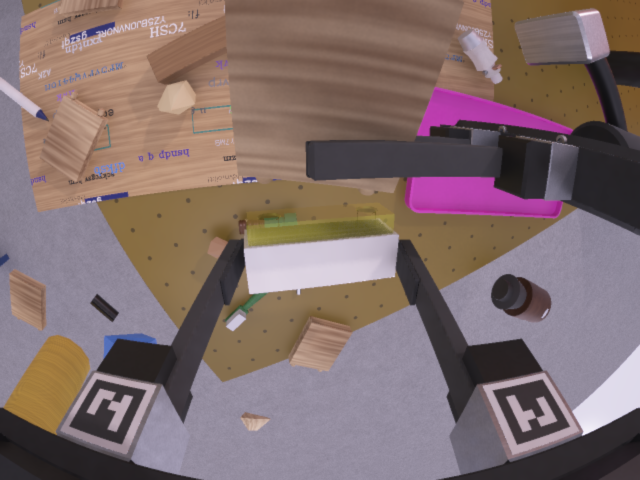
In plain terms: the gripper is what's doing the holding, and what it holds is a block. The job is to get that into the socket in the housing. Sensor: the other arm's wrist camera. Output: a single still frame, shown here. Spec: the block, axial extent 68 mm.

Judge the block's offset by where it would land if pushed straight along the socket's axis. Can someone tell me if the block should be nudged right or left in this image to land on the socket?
It should be nudged right.
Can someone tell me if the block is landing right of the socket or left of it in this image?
It's landing left of it.
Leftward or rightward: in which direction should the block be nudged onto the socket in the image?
Rightward
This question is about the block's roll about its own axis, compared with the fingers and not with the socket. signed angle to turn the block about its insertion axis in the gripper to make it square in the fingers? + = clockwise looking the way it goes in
-14°
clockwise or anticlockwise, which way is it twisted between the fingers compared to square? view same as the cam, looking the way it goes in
clockwise
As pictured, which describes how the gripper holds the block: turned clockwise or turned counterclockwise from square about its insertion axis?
It's held turned clockwise from square.
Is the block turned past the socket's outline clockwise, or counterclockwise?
clockwise
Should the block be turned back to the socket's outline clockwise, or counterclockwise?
counterclockwise
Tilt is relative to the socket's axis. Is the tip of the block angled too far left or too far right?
Too far left
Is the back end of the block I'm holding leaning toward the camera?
Yes.
